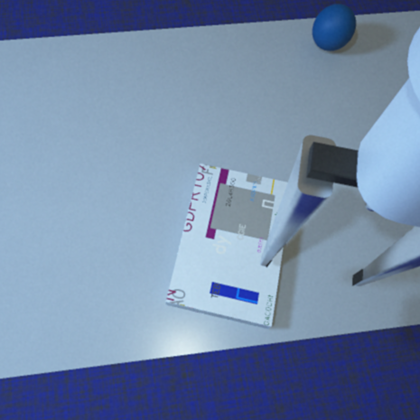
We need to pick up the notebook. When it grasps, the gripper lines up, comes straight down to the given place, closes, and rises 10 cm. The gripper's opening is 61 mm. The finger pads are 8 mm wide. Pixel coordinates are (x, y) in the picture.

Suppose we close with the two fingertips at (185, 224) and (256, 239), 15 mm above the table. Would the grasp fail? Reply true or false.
true
